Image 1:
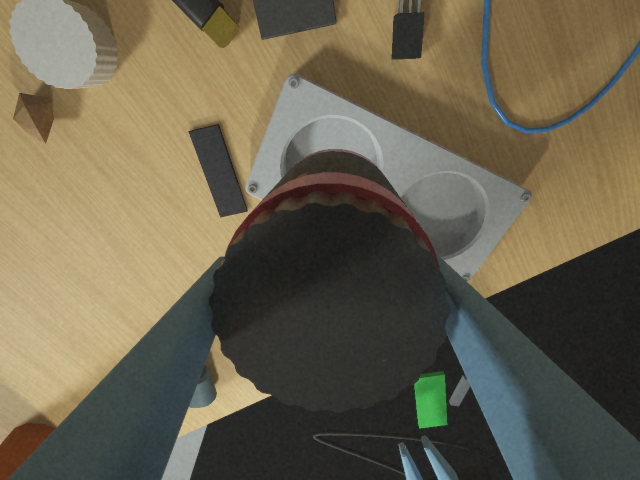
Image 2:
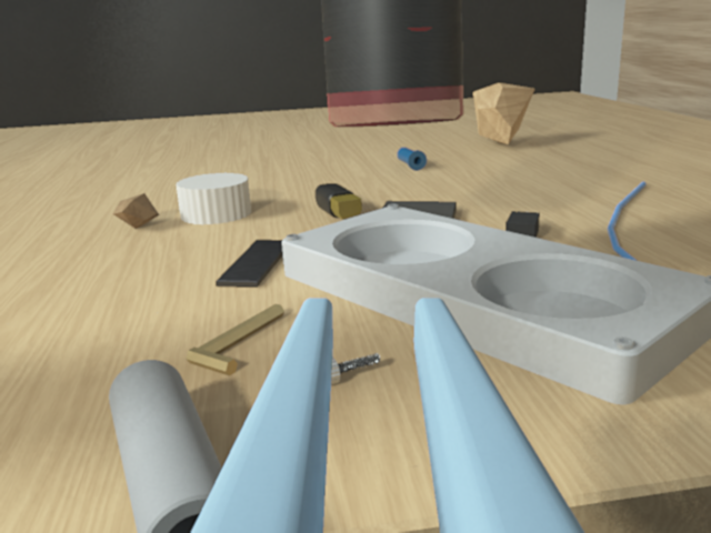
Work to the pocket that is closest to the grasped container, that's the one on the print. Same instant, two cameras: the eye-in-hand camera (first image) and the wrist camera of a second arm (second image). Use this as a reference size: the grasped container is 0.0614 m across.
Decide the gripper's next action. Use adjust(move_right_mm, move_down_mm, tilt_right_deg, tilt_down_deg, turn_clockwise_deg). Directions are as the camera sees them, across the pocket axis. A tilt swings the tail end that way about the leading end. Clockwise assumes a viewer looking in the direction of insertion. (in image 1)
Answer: adjust(0.1, -5.9, 3, 6, 0)
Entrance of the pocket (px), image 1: (331, 169)
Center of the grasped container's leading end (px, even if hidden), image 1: (334, 207)
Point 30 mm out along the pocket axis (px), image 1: (333, 181)
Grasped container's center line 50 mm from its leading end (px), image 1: (332, 238)
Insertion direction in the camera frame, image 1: [0.00, -0.43, 0.90]
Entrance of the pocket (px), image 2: (403, 239)
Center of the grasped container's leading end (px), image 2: (396, 122)
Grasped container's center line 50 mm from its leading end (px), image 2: (391, 7)
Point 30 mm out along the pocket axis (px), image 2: (401, 180)
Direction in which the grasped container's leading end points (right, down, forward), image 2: [0.06, 0.97, 0.24]
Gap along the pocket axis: 58 mm
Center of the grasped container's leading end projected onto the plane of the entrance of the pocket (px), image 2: (398, 243)
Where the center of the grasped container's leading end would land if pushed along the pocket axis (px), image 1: (331, 177)
